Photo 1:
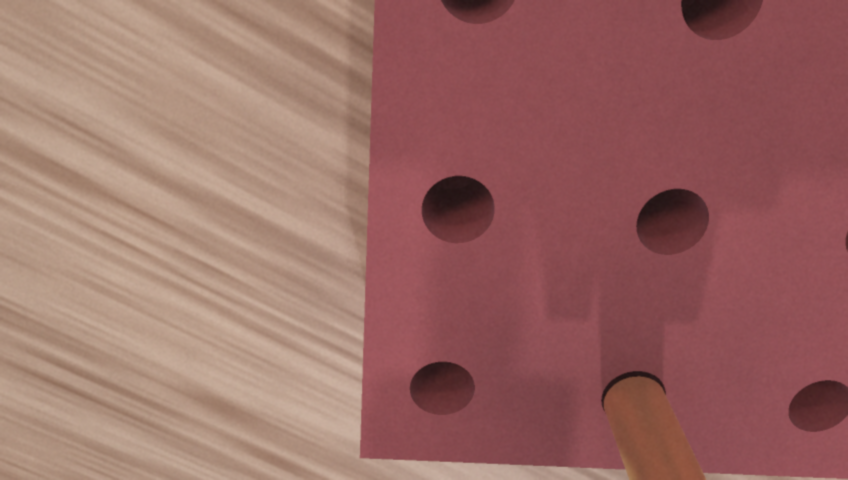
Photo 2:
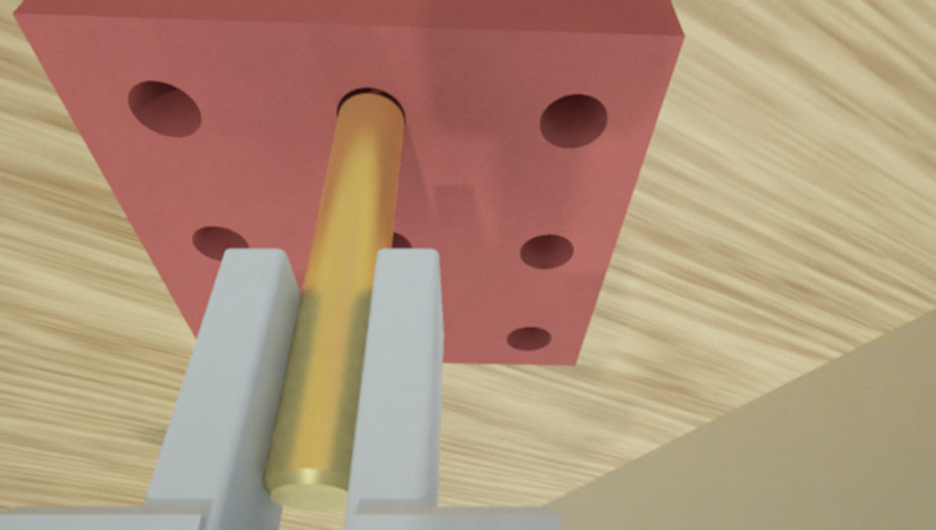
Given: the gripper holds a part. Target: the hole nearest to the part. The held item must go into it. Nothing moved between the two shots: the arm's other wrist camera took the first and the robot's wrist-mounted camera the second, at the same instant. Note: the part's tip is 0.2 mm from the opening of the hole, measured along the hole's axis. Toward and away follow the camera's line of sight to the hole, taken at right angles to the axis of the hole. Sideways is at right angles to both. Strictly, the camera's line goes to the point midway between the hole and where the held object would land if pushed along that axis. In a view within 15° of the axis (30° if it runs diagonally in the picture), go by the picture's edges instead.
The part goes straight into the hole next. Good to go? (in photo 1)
Yes. It's lined up and straight, so guide it straight in.
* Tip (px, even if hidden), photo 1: (632, 398)
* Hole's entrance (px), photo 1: (633, 397)
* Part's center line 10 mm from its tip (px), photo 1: (648, 436)
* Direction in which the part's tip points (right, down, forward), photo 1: [-0.01, -0.42, 0.91]
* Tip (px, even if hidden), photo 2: (372, 117)
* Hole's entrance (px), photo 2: (371, 116)
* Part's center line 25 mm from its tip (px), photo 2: (354, 231)
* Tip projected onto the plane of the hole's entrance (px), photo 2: (372, 116)
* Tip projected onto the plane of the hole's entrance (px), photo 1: (632, 397)
